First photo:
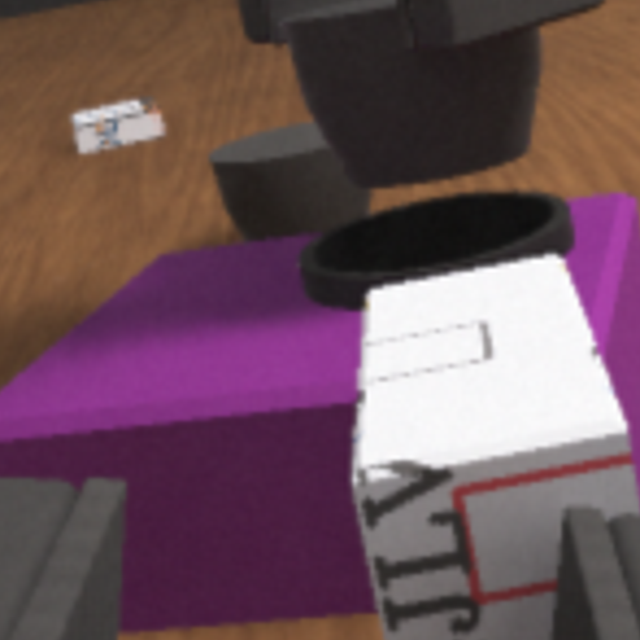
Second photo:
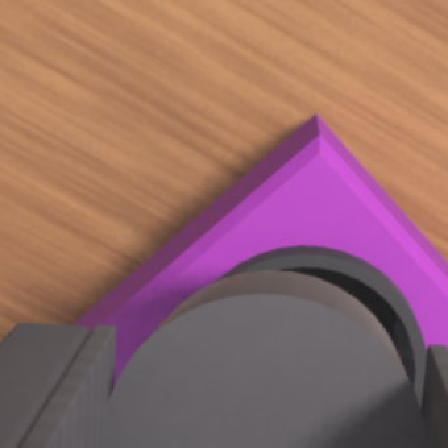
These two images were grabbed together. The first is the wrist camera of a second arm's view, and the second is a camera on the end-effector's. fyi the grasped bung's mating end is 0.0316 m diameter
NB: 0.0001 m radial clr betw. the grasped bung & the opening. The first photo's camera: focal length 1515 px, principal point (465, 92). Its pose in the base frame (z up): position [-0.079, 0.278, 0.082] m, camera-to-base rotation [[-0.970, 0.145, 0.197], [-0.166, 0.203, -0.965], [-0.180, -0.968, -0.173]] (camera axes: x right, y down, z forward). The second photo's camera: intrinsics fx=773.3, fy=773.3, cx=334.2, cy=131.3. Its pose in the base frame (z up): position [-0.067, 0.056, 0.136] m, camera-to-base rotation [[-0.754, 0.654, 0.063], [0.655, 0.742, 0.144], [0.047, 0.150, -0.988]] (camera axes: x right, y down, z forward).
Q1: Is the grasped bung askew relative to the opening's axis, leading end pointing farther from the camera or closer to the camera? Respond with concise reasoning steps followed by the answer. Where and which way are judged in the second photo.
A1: Leading end at (278, 361)
20 mm back along its center line: (266, 439)
If it were straight, that would be at (274, 445)
The difference has a component of 5.9 px closer to the camera
At about 8.75 px/mm, that's 5.9 / 8.75 = 0.7 mm
Its tail end leans asin(0.7 / 20) = 2° that way, so its leading end points farther from the camera
Answer: farther

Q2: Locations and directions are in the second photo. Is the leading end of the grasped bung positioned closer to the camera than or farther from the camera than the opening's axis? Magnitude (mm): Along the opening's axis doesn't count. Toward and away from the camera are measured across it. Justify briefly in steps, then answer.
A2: The second photo: leading end at (278, 361), opening at (304, 374)
The first photo: leading end at (439, 165), opening at (433, 230)
Let g be the gap along the axis, d the offset away from the second photo's camera, and s the offset to the right in the second photo
s ≈ -3.5 mm
In the second photo it looks -1.7 mm out along the axis: 0.44 g + 0.9 d + 0.03 s = -1.7
In the first photo it looks 8.2 mm out along the axis: 0.97 g - 0.14 d - 0.21 s = 8.2
Solving: g = 6.9 mm, d = -5.2 mm
Answer: closer, 5.2 mm

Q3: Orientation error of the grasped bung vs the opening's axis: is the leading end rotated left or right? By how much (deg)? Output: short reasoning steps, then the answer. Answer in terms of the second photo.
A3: Leading end at (278, 361)
20 mm back along its center line: (266, 439)
If it were straight, that would be at (274, 445)
The difference has a component of 8.1 px left
At about 9.45 px/mm, that's 8.1 / 9.45 = 0.9 mm
Its tail end leans asin(0.9 / 20) = 3° that way, so its leading end points right
Answer: right, 3 degrees
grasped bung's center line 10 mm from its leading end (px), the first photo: (425, 90)
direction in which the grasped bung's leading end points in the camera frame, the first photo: [0.18, 0.98, 0.12]
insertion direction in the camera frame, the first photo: [0.18, 0.97, 0.17]
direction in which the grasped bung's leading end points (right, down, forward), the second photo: [-0.01, -0.12, 0.99]
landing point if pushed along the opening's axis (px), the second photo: (279, 339)
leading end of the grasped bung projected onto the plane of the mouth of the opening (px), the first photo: (449, 216)

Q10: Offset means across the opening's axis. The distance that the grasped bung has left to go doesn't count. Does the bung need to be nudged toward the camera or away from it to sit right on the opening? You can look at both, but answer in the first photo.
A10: Toward it

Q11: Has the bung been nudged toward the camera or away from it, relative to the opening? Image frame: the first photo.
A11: Away from it
